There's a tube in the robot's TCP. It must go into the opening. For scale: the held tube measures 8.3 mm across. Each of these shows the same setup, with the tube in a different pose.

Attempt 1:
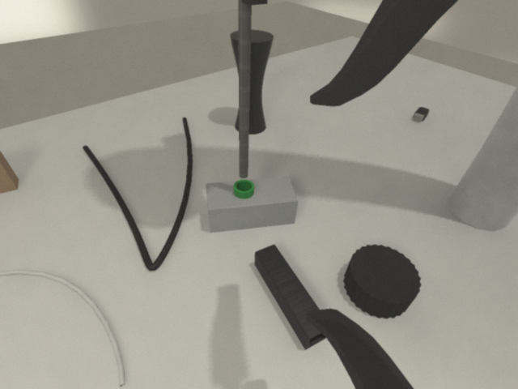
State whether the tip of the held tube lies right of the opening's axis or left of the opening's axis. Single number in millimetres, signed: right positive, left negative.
-0.3
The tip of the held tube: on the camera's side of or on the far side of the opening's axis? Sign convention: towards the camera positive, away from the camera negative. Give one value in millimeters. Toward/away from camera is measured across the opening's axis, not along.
0.2
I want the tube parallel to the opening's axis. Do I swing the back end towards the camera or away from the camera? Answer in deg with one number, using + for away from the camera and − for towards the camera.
0
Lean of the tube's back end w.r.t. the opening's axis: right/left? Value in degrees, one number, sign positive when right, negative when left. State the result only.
0
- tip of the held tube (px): x=243, y=175
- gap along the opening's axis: 13.1 mm

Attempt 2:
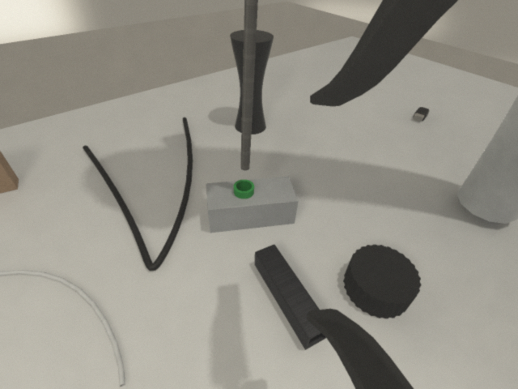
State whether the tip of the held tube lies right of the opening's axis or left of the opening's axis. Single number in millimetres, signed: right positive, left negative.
1.1
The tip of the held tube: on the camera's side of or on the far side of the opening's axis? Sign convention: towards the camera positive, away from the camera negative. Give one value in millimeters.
-3.0
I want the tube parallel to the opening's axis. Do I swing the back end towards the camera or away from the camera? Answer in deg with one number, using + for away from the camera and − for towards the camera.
2
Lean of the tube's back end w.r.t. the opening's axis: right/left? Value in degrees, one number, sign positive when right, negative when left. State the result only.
2
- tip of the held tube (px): x=245, y=167
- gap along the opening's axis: 19.8 mm

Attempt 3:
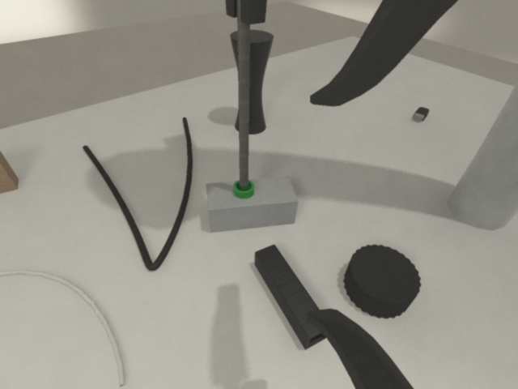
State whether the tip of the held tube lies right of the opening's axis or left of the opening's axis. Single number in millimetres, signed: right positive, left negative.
0.0
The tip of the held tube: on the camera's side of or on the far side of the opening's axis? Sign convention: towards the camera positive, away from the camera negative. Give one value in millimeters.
0.0
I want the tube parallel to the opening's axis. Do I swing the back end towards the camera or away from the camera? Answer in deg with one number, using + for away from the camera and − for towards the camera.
0
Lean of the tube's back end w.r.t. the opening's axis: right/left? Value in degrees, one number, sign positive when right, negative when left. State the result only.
0
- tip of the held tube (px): x=243, y=183
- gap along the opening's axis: 2.8 mm
